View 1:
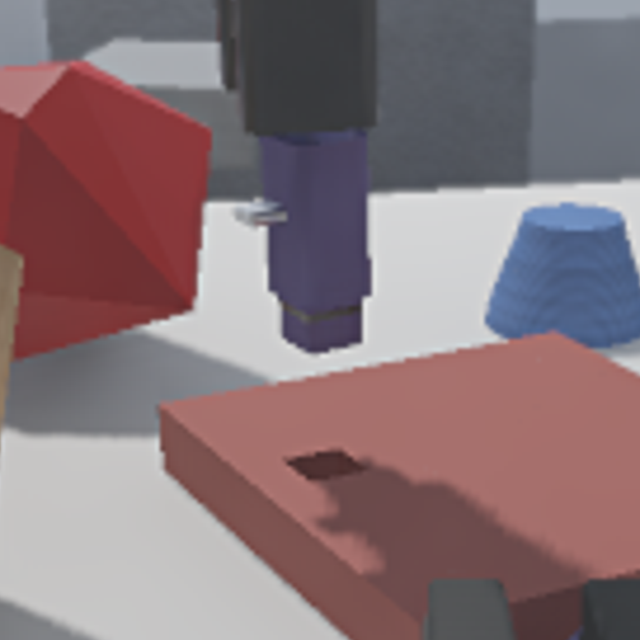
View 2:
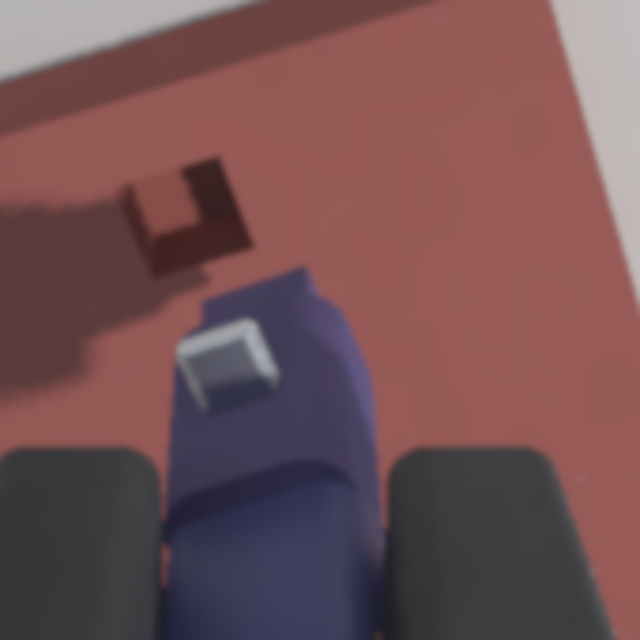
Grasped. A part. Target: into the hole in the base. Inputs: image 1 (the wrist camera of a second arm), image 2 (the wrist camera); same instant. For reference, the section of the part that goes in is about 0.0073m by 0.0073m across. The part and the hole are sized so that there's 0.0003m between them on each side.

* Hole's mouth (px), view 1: (325, 465)
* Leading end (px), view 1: (321, 342)
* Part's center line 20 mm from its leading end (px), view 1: (314, 176)
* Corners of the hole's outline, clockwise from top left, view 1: (281, 459), (339, 448), (369, 470), (310, 482)
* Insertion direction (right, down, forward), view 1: [0.00, 0.87, 0.49]
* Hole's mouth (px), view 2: (184, 218)
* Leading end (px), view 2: (273, 325)
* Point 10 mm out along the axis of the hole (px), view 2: (181, 290)
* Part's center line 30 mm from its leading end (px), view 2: (273, 598)
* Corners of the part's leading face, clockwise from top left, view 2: (202, 297), (306, 262), (344, 352), (242, 386)
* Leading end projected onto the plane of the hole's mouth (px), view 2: (271, 226)
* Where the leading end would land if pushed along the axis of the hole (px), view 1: (323, 445)
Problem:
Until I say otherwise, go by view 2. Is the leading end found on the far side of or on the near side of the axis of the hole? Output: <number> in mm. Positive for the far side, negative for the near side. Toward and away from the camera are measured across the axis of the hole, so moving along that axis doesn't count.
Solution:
0.6
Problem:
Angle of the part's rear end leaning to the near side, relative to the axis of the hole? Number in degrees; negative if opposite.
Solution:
2
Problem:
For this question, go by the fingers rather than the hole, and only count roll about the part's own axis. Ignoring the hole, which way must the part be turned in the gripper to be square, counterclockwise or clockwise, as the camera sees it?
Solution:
It must be turned clockwise in the gripper.
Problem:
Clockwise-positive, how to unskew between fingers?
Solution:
+21°
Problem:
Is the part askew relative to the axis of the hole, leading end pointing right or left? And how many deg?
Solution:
Right, 1°
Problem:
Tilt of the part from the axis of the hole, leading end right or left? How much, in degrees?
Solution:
Right, 1°
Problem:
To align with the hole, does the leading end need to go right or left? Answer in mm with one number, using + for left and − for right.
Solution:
6.2
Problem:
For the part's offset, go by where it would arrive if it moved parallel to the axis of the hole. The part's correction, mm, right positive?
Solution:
-6.2 mm
